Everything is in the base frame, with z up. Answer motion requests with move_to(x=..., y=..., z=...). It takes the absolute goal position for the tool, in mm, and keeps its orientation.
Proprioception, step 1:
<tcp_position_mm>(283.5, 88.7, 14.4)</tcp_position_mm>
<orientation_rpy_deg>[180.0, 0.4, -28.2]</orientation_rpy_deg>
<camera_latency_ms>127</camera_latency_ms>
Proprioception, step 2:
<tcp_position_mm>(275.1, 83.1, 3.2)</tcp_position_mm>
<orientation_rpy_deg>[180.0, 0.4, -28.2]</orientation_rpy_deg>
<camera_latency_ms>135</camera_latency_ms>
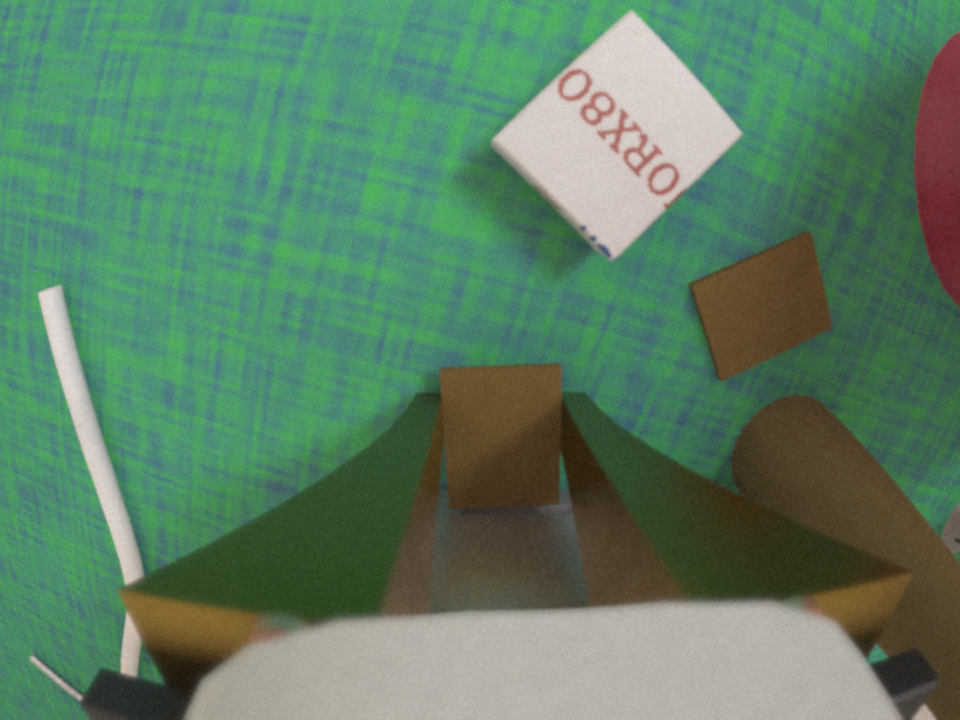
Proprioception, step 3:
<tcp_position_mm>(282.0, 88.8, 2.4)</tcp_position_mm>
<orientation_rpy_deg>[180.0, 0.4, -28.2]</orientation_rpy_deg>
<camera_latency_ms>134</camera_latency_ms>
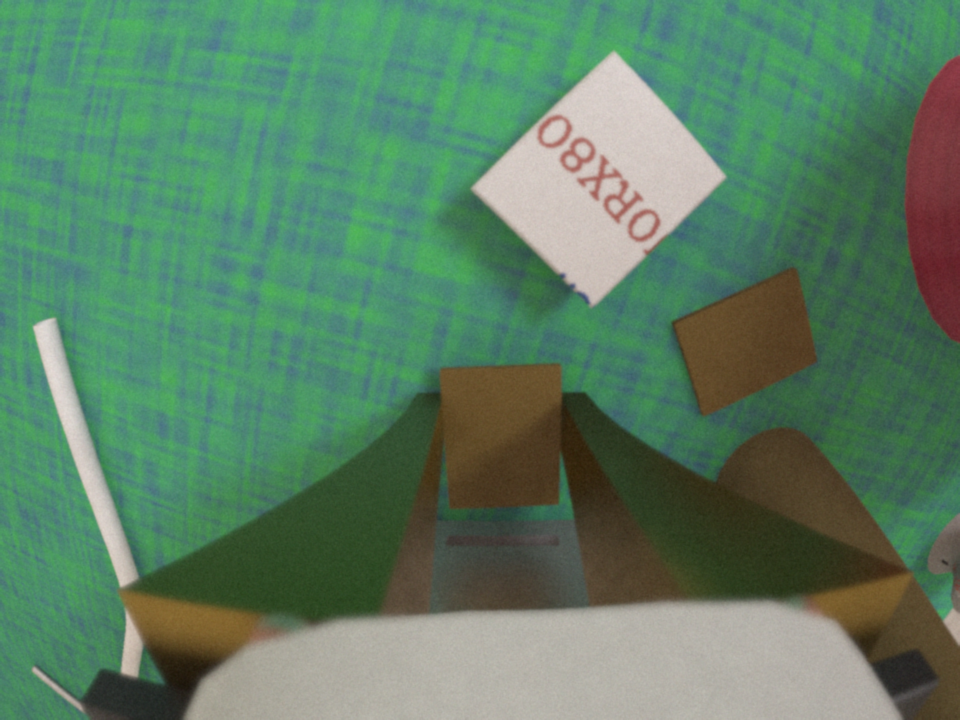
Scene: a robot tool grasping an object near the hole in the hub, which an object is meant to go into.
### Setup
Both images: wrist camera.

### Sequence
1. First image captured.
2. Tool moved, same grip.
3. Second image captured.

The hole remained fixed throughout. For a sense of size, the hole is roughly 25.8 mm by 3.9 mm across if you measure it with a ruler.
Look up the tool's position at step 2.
(275.1, 83.1, 3.2)
